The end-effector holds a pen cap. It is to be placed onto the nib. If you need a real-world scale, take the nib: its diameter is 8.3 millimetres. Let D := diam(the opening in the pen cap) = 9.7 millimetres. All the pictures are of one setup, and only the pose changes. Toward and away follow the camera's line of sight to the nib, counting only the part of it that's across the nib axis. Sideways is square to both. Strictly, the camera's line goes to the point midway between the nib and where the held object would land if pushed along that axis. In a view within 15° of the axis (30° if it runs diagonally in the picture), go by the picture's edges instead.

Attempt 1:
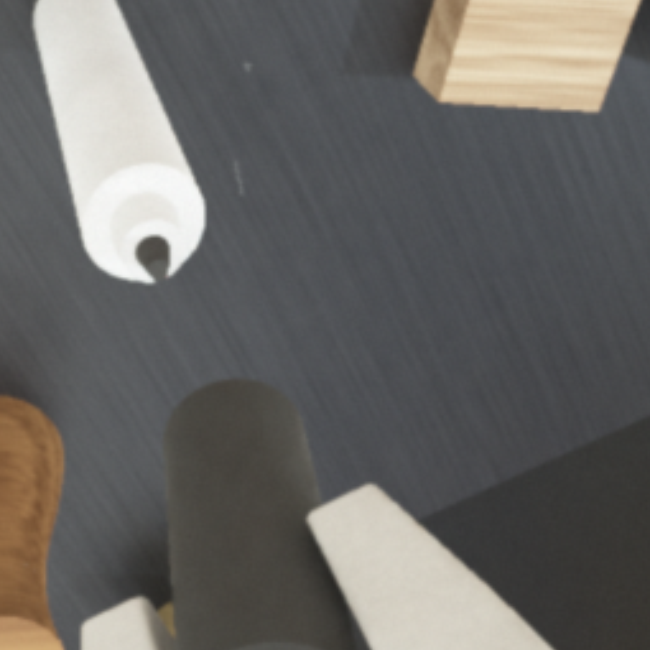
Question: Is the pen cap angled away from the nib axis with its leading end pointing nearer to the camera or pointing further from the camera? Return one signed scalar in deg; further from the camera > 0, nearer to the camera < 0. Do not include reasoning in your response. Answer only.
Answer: 4
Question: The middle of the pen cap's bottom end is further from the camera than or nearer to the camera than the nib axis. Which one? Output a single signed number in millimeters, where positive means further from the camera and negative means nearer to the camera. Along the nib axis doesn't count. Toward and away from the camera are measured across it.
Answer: 6
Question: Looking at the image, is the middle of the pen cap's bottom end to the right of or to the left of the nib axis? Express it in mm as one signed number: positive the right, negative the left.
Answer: 2

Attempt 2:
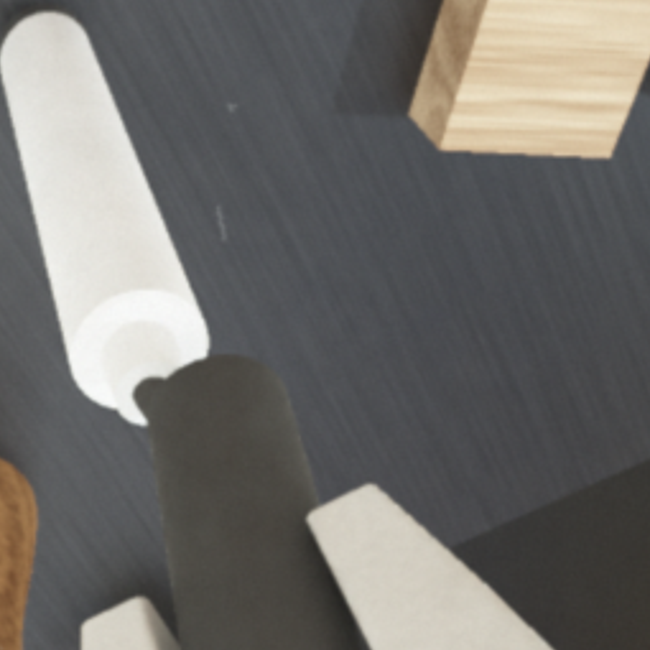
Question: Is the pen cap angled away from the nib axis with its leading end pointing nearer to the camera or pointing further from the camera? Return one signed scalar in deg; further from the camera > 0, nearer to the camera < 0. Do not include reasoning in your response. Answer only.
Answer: -1
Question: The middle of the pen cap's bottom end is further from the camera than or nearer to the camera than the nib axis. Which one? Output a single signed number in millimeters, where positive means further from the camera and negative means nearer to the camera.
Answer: -1
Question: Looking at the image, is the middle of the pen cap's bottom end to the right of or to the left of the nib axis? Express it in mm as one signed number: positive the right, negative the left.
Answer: 5

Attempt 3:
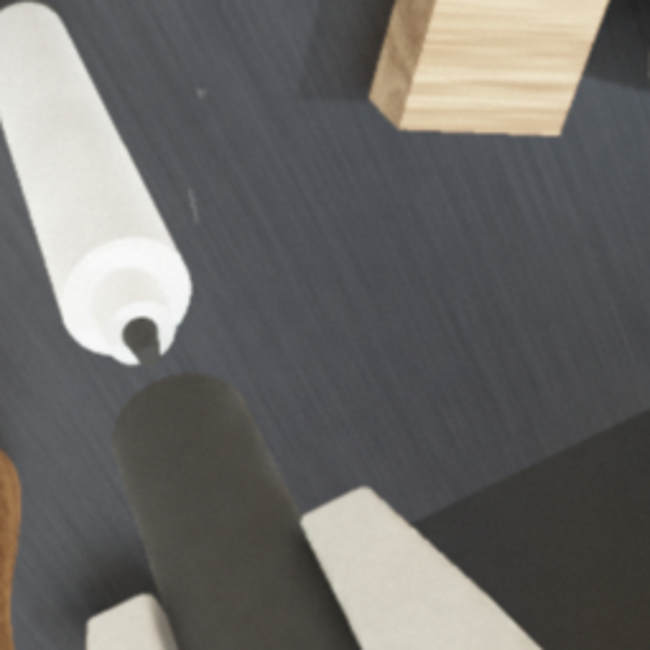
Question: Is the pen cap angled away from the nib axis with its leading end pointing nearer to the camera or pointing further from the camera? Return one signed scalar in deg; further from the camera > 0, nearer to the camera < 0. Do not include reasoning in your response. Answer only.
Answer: 0
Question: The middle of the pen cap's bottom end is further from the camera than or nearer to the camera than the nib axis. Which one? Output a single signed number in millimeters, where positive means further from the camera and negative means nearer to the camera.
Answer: 0
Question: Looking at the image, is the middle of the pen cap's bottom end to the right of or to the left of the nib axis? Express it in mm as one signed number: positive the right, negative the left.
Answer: 0
